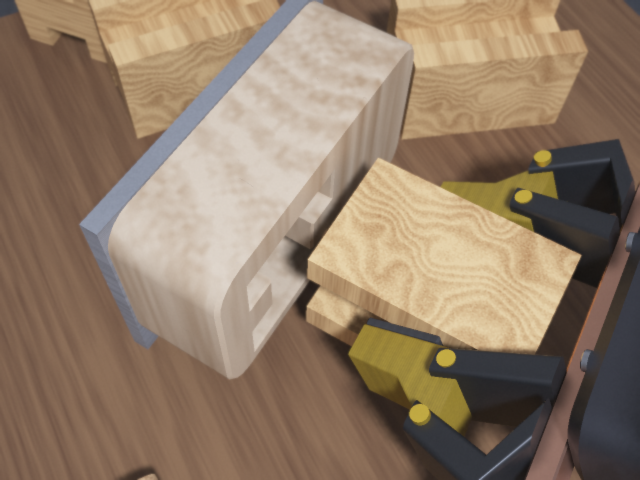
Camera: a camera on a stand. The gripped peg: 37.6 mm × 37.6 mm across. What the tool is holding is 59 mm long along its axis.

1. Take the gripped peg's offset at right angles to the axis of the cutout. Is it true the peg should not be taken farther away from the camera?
Yes

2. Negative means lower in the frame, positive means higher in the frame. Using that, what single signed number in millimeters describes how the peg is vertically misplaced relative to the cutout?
+11.8 mm
